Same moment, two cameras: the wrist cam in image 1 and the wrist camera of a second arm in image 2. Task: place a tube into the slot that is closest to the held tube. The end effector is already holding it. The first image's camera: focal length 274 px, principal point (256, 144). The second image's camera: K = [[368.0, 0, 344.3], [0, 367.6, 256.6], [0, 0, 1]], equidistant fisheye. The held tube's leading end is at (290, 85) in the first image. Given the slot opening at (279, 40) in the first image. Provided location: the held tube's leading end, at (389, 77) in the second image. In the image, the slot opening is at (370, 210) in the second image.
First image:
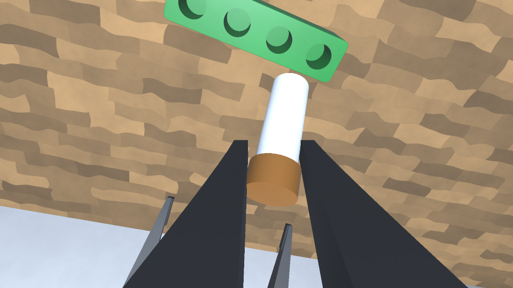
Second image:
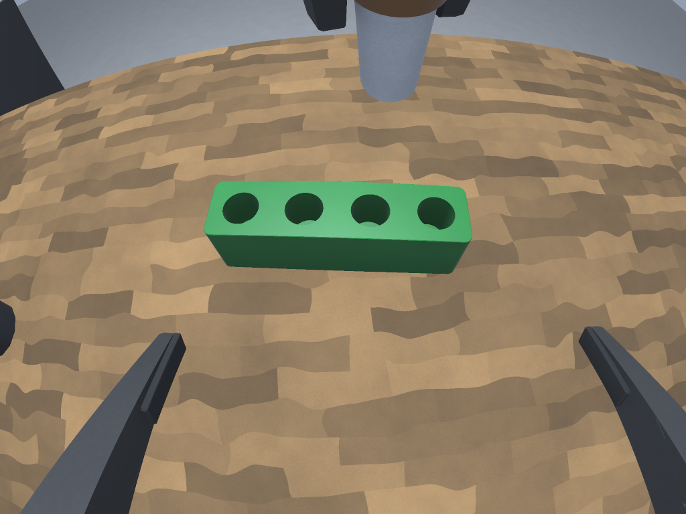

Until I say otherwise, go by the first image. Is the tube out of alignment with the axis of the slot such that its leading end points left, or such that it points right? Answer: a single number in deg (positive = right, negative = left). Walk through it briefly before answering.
Leading end at (290, 85)
50 mm back along its center line: (276, 162)
If it were straight, that would be at (304, 128)
The difference has a component of 23.6 px left
At about 2.32 px/mm, that's 23.6 / 2.32 = 10.2 mm
Its rear end leans asin(10.2 / 50) = 12° that way, so its leading end points right
Answer: 12

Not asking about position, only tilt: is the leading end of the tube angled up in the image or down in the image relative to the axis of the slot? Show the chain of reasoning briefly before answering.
Leading end at (290, 85)
50 mm back along its center line: (276, 162)
If it were straight, that would be at (304, 128)
The difference has a component of 41.2 px down in the image
At about 1.97 px/mm, that's 41.2 / 1.97 = 20.9 mm
Its rear end leans asin(20.9 / 50) = 25° that way, so its leading end points up in the image
Answer: up

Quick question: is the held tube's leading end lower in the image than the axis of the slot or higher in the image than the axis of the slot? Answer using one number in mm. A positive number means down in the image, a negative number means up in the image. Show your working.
Leading end at (290, 85), slot at (279, 40)
Gap along the axis ≈ 91.9 mm
Pushed straight in, it lands at (279, 48)
Its miss has a component of 7.9 px down in the image
Scale that way ≈ 1.24 px/mm
Offset = 7.9 / 1.24 = 6.4 mm
Answer: 6.4
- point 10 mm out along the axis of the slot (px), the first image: (280, 43)
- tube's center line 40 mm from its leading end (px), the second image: (395, 9)
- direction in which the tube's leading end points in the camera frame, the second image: [0.07, -0.02, 1.00]
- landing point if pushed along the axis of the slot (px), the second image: (375, 219)

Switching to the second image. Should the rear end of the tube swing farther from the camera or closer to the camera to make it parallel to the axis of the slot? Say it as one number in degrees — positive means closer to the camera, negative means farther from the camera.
-28

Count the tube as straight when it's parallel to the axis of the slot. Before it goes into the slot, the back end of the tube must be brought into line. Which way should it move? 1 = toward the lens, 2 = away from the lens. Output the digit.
2
